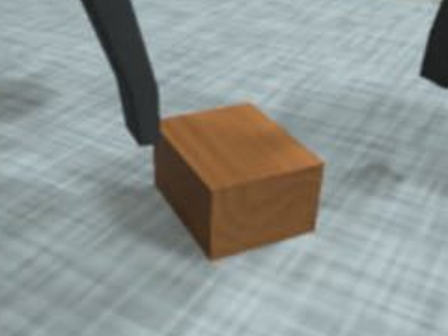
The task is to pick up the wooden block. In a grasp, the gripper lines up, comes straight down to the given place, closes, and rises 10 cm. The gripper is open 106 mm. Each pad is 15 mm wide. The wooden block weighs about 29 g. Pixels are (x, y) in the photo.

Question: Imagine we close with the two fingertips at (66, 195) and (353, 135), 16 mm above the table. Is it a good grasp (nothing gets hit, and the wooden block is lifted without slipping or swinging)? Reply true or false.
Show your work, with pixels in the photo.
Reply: Way in: clear.
The fingers overlap it by 10 mm from their tips.
Width at the pads: 37 mm
Once gripped, the pads press on it head-on.
Weight: about 29 g
Center of mass: (231, 174), 4 mm horizontally from the middle of where it's gripped
The pads can hold that.
Answer: true
